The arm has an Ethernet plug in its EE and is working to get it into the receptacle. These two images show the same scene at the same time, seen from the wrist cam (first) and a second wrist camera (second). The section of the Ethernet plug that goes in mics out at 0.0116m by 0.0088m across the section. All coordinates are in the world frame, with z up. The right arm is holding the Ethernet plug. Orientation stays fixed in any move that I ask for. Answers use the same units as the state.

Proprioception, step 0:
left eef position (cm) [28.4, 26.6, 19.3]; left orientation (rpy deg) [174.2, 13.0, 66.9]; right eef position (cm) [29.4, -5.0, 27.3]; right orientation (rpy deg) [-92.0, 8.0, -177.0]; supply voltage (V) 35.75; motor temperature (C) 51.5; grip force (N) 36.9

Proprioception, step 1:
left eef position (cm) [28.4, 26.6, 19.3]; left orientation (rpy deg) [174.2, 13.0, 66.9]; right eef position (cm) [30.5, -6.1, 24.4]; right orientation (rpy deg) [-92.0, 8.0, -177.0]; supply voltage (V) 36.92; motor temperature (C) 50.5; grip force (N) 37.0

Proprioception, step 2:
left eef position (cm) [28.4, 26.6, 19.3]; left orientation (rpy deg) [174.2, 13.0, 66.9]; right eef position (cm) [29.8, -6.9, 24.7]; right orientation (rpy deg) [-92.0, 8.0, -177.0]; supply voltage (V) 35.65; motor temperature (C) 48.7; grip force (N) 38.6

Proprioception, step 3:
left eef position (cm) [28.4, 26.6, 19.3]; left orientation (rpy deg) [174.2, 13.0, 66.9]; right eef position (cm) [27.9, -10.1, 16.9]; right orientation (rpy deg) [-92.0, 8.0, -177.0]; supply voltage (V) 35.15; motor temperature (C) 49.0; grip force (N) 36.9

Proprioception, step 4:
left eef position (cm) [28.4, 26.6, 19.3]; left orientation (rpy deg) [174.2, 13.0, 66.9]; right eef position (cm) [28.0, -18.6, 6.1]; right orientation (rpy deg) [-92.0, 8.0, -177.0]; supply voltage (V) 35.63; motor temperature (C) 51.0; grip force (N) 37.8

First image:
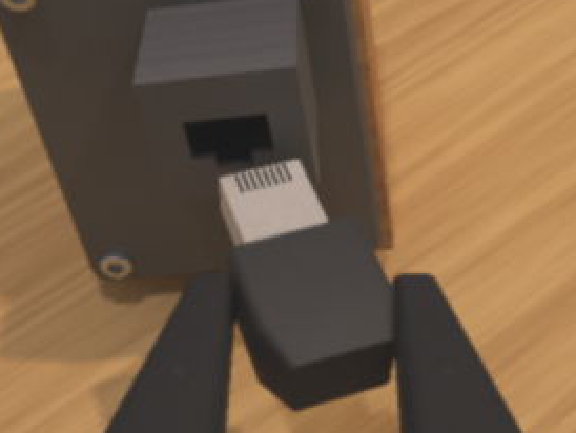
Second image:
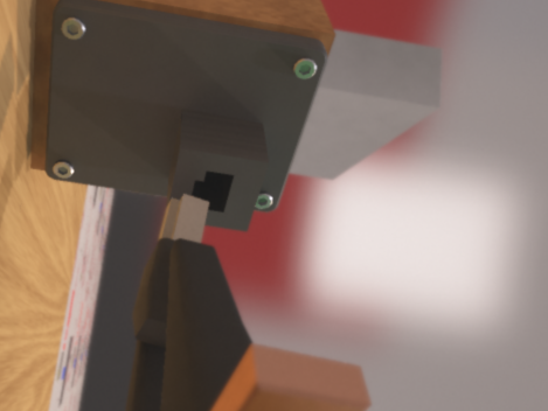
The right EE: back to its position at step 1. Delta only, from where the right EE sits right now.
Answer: [2.5, 12.5, 18.3]
